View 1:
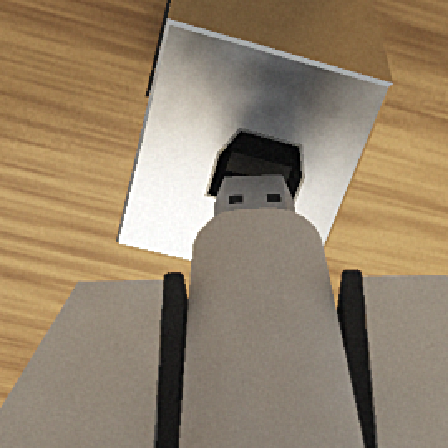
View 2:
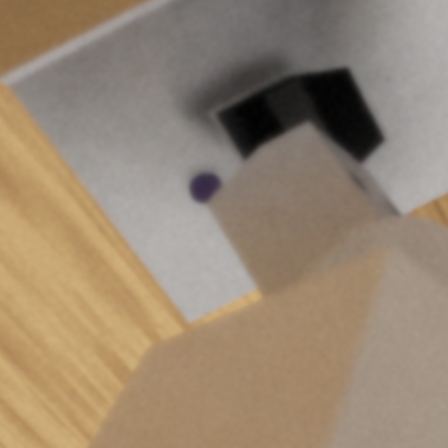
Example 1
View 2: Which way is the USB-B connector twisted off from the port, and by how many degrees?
Counterclockwise, 17°
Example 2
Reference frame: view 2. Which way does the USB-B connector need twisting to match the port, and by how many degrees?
Clockwise, 17°
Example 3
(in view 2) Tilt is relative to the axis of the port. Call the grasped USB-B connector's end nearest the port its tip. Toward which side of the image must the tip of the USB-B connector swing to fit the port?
Right
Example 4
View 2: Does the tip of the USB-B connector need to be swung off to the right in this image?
Yes.
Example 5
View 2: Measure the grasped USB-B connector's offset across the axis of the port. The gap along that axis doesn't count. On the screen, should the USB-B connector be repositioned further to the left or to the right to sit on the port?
It should be repositioned further to the right.
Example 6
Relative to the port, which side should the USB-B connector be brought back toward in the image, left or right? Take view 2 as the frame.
Right
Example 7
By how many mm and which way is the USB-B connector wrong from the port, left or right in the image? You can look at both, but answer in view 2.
2.0 mm left
